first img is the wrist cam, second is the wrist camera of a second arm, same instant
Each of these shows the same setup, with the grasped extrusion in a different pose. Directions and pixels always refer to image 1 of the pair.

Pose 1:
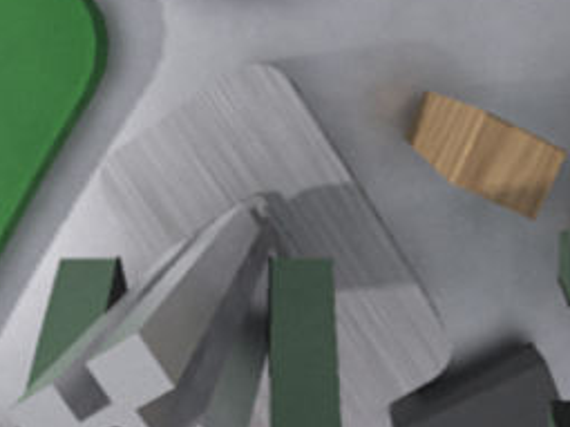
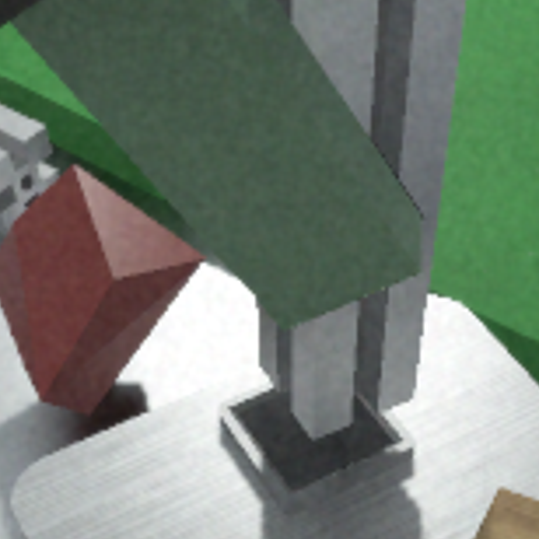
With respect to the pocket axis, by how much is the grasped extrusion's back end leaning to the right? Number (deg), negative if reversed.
-2.9
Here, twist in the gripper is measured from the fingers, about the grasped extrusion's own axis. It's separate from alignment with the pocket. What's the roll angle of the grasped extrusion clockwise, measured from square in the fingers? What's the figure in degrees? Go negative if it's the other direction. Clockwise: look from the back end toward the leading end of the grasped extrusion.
-31.8
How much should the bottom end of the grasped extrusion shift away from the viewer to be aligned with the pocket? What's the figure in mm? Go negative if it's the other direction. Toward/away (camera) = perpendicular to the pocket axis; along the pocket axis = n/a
2.8
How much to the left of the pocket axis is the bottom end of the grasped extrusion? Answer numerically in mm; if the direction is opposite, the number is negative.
3.6
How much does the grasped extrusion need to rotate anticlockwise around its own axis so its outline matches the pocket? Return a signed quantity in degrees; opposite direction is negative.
1.0
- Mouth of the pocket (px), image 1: (244, 265)
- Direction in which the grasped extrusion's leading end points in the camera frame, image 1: [0.07, -0.22, 0.97]
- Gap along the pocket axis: 8.2 mm

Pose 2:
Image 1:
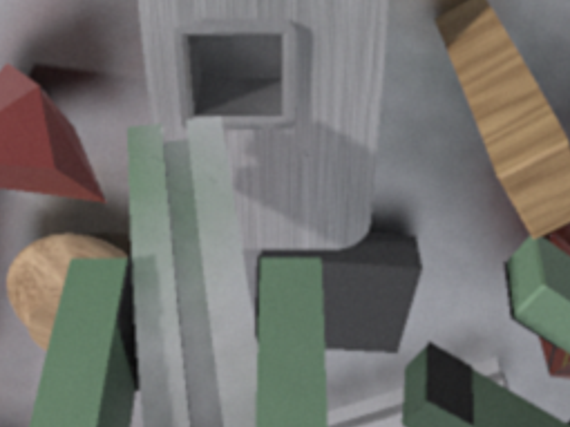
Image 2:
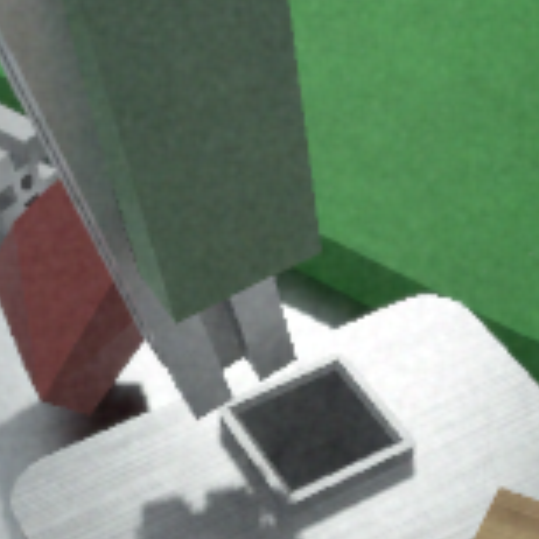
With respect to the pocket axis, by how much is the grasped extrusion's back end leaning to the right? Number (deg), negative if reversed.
11.6
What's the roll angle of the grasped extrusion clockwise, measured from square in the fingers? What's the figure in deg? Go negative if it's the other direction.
1.0
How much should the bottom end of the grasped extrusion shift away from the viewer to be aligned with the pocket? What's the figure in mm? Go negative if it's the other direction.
-13.5
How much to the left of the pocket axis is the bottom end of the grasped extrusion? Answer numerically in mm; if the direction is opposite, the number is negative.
10.0
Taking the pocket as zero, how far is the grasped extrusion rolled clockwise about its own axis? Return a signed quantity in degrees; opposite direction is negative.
0.0
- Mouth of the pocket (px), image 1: (236, 79)
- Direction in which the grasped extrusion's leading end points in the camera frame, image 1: [-0.16, -0.80, 0.58]
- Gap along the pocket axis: 14.0 mm

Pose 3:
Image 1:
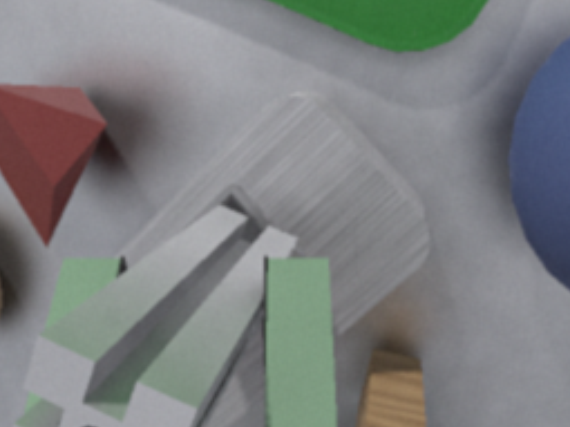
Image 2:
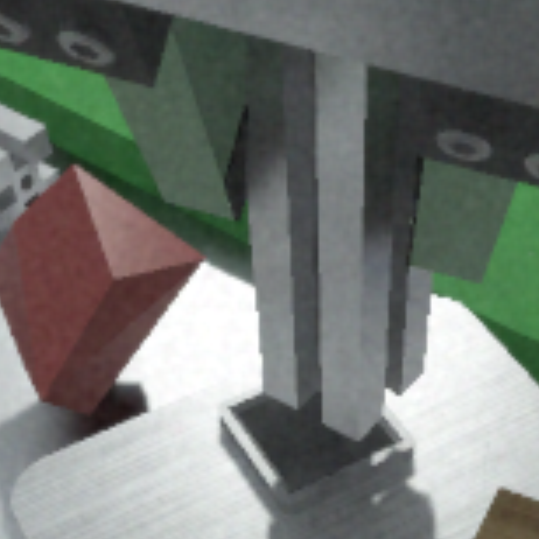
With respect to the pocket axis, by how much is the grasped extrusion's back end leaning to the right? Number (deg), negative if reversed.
0.6
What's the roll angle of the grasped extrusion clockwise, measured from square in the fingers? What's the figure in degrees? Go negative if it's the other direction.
22.1
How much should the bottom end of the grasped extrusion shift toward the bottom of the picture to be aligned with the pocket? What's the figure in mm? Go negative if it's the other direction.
2.2
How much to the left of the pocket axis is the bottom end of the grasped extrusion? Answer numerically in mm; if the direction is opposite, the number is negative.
-5.0
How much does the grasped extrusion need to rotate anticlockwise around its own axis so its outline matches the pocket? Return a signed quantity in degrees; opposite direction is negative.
-24.2
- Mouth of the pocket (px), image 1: (231, 257)
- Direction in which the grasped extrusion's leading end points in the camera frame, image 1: [0.13, -0.23, 0.97]
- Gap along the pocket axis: 9.7 mm

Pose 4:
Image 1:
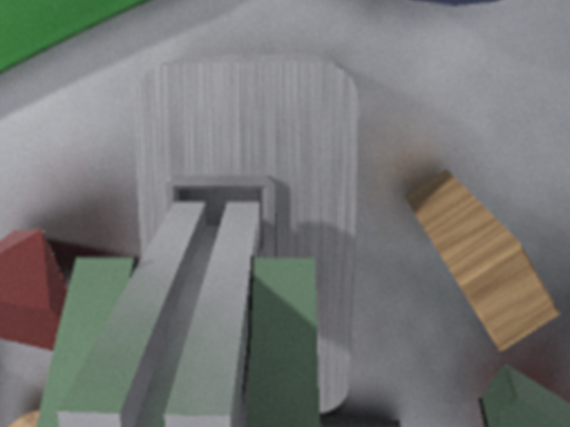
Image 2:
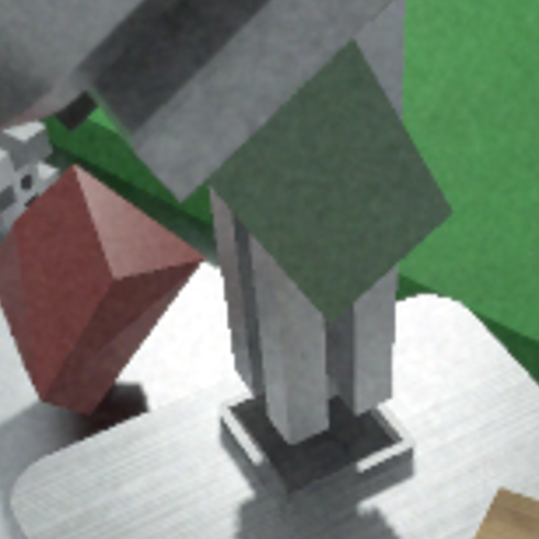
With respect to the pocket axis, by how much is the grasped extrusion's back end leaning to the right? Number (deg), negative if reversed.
0.0
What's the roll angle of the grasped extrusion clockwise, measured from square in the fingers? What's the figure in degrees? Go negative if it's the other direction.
0.0
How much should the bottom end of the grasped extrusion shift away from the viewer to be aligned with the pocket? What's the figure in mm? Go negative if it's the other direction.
0.0
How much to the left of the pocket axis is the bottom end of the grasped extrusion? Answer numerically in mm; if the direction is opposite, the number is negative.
0.0
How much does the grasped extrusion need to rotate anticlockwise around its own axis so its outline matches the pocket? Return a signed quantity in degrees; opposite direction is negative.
0.0
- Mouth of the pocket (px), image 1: (221, 231)
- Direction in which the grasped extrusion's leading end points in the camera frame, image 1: [0.00, -0.32, 0.95]
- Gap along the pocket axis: 10.2 mm

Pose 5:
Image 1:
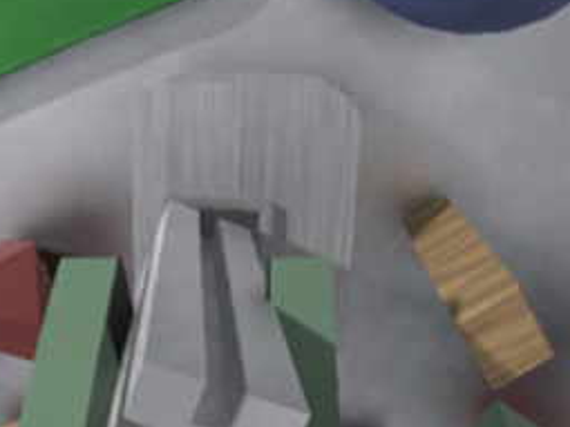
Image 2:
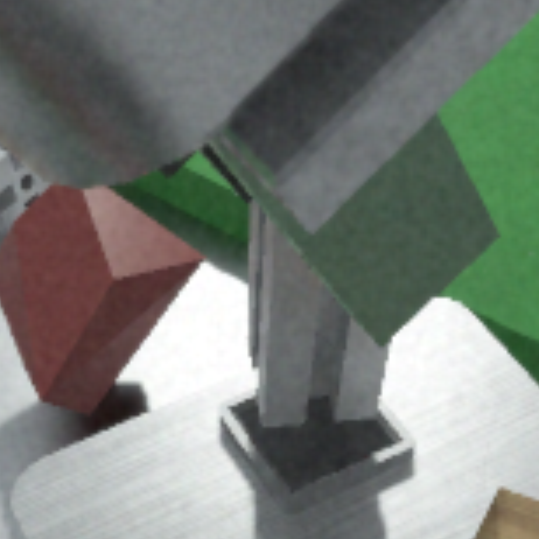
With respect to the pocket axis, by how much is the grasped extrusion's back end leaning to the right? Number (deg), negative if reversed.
5.5
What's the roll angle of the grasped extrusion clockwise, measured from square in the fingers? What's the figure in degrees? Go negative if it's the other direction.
22.1
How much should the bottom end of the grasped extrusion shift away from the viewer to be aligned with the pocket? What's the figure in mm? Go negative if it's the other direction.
0.6
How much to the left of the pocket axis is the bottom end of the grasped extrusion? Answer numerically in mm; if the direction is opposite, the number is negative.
5.0
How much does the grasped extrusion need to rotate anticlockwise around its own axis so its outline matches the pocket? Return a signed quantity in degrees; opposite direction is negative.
19.8
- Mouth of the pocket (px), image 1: (215, 253)
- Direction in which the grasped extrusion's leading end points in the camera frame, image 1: [-0.12, -0.26, 0.96]
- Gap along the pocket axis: 6.7 mm

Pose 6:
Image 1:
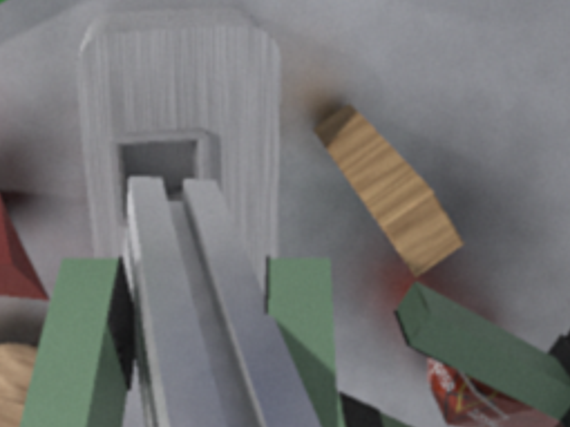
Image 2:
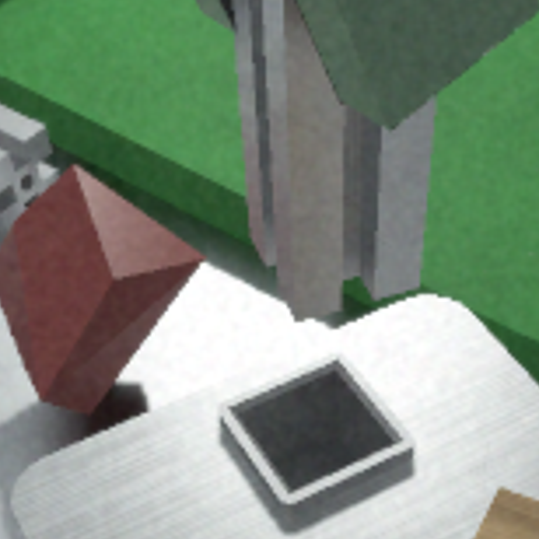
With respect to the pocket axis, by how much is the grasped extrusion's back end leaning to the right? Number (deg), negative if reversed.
2.7
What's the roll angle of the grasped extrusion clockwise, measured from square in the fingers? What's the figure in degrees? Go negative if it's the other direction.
9.4
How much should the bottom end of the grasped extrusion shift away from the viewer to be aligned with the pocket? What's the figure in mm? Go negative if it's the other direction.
4.5
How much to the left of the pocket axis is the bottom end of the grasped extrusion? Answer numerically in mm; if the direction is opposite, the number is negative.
-0.6
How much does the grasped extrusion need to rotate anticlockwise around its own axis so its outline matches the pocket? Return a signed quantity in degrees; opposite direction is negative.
8.4
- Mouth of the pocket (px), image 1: (161, 180)
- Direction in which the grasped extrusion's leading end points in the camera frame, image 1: [-0.24, -0.47, 0.85]
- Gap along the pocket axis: 34.9 mm
